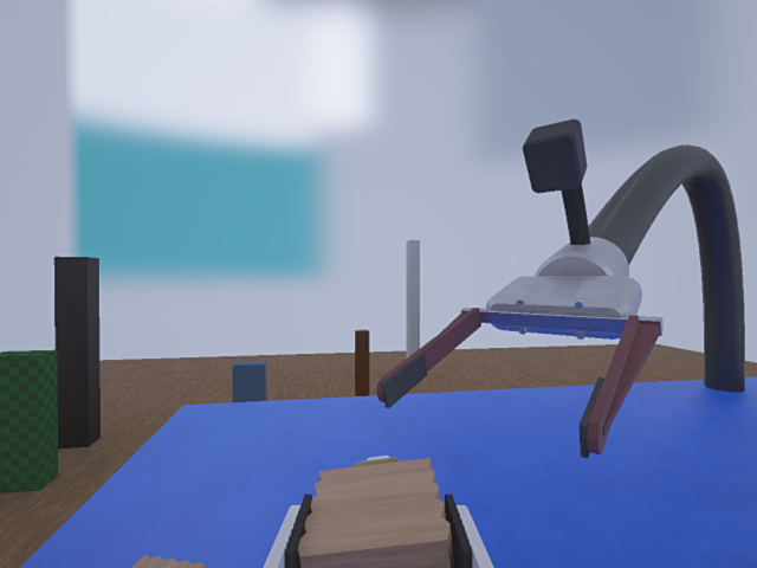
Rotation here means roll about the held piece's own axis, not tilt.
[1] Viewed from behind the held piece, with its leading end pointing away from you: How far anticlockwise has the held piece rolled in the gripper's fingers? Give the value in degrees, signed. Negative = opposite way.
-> +7

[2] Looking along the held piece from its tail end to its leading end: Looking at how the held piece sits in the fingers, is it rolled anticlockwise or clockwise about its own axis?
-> anticlockwise
